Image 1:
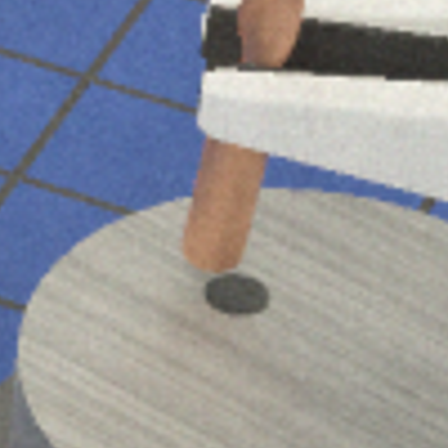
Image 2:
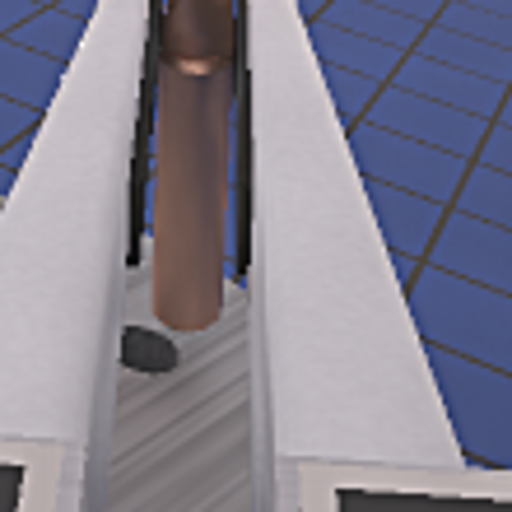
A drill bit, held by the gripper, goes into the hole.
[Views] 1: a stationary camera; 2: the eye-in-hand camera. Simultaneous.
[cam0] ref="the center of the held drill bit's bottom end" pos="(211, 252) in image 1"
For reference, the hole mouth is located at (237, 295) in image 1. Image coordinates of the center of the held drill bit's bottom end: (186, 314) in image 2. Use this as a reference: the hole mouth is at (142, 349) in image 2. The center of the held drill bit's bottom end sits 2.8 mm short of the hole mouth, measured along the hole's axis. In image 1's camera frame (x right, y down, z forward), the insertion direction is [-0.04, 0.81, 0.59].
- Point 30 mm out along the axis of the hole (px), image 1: (265, 82)
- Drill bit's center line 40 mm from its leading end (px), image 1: (270, 7)
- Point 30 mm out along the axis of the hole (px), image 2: (205, 71)
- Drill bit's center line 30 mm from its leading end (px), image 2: (197, 40)
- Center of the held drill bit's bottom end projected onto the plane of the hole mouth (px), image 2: (180, 338)
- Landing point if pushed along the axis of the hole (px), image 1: (209, 271)
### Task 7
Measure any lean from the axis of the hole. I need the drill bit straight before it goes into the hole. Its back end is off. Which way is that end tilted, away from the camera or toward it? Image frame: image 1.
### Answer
Toward the camera.
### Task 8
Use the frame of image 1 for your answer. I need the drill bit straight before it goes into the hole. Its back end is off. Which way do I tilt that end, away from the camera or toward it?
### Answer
Away from the camera.
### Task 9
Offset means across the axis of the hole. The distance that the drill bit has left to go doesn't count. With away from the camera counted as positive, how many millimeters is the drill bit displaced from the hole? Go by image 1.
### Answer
3.6 mm
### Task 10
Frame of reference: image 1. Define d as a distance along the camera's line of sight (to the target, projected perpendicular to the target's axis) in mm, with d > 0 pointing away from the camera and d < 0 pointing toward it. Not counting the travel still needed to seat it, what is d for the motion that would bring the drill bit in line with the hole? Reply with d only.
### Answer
-3.6
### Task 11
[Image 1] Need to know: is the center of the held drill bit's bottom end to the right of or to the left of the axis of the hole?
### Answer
Left
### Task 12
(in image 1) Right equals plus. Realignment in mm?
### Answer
3.5 mm
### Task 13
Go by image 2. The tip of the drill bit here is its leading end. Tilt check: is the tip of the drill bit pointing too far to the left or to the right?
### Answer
right
